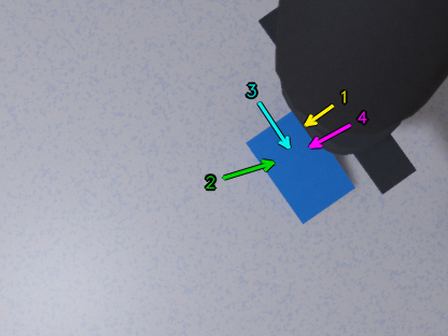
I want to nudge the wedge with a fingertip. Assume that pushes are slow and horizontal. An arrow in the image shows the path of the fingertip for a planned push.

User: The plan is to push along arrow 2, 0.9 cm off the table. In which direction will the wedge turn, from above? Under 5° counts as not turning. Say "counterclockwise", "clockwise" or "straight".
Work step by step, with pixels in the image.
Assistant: The push goes from [224, 177] to [272, 162].
In the image, it goes mostly right.
The center of mass is at [294, 155].
The push's line passes through the center of mass.
Pushing right, through the center of mass, slides it with almost no turn.
Answer: straight
